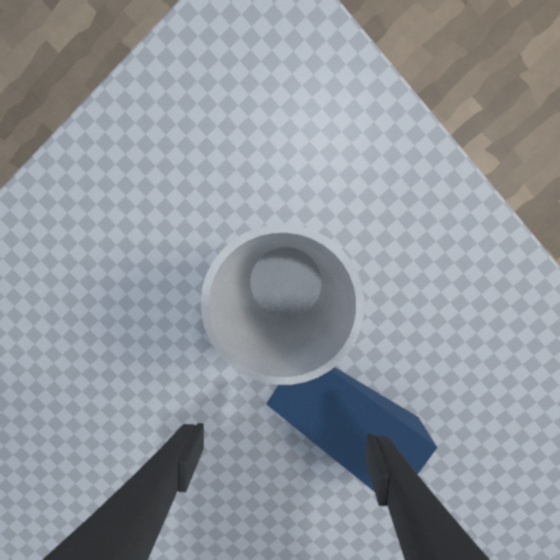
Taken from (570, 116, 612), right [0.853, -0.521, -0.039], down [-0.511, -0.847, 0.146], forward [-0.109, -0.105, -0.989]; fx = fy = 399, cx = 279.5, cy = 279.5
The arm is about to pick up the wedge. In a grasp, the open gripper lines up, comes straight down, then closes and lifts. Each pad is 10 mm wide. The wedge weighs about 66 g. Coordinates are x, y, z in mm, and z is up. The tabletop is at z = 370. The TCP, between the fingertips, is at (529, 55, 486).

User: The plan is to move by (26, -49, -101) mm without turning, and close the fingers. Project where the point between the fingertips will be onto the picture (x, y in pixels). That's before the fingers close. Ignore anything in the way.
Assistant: (368, 394)

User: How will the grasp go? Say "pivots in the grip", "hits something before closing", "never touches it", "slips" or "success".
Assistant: slips
